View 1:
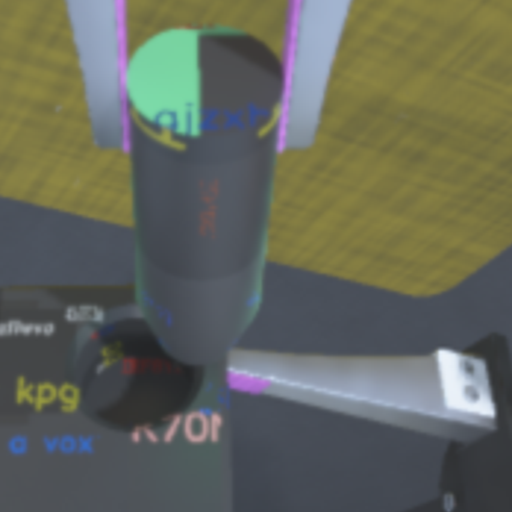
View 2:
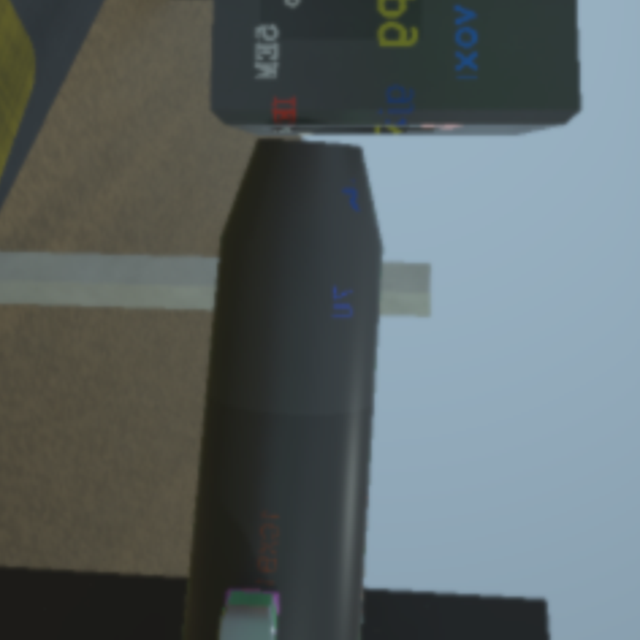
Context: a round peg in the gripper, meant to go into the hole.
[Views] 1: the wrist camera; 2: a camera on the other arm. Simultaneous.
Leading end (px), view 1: [197, 331]
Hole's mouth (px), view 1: [134, 365]
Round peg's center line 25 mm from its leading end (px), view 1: [199, 259]
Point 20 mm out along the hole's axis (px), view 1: [128, 317]
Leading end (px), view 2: [309, 143]
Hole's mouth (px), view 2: [352, 129]
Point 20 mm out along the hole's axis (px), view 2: [352, 256]
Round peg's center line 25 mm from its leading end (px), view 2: [296, 318]
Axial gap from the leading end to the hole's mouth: 2 mm
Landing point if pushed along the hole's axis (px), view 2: [309, 126]
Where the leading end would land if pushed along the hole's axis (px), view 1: [197, 337]
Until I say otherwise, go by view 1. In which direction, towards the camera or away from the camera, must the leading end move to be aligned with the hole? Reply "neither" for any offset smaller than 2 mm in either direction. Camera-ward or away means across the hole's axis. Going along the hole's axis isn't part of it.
Towards
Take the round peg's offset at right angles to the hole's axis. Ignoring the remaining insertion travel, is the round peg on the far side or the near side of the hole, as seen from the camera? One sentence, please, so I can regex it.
It is on the far side.
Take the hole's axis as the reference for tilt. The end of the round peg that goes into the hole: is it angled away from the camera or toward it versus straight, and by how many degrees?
Toward the camera, 3.6°
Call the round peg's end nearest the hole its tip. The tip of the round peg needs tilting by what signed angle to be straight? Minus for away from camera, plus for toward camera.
-3.6°
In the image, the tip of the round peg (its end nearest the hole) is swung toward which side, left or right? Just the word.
left
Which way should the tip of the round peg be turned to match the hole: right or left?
Right
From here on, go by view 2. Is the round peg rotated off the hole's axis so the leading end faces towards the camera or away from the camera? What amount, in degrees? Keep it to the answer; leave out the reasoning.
1.4° away
